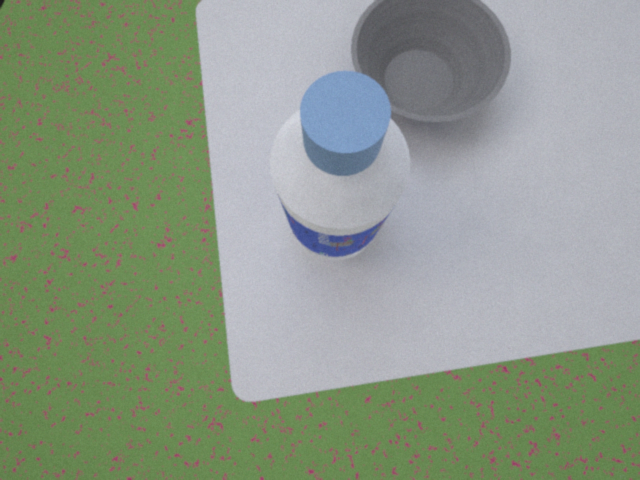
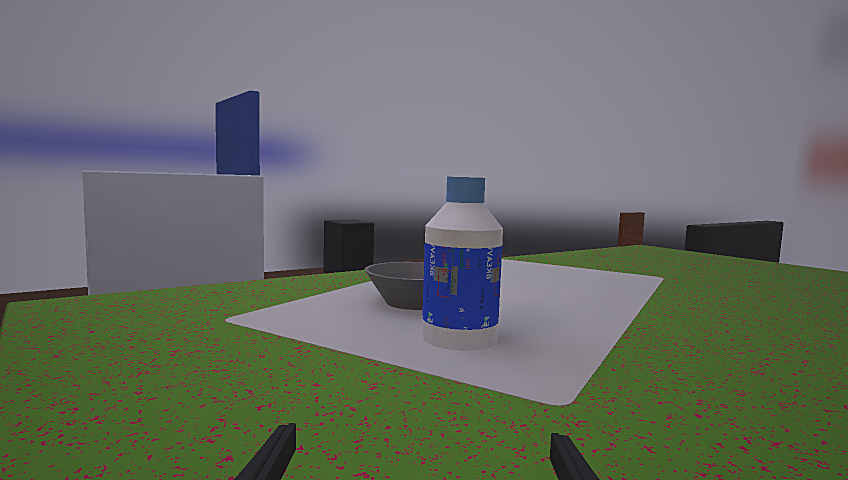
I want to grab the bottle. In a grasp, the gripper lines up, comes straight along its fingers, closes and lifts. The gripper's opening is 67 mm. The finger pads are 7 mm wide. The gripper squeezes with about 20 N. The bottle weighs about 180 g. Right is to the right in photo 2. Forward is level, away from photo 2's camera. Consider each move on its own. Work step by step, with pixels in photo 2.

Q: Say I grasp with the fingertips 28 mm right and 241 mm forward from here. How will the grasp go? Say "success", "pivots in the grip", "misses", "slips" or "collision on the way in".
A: Open fingertips: (416, 273) and (507, 276)
Their height above the table: 50 mm
Way in: clear.
The fingers overlap it by 21 mm from their tips.
Width at the pads: 53 mm
Once gripped, the pads press on it about 15° from head-on.
Weight: about 180 g
Center of mass: (462, 272)
The pads can hold that.
Answer: success

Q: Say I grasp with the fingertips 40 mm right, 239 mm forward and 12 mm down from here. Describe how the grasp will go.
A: Open fingertips: (431, 290) and (522, 293)
Their height above the table: 38 mm
Way in: a finger hits the bottle at (430, 287).
Answer: A finger hits the bottle on the way in.

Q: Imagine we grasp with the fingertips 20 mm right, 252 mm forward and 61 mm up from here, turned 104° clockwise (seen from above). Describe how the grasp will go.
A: Open fingertips: (444, 191) and (461, 190)
Their height above the table: 111 mm
Way in: clear.
The fingers overlap it by 5 mm from their tips.
They meet a corner or a slope.
That's too steep for friction to hold.
Answer: It slips out as the fingers close.
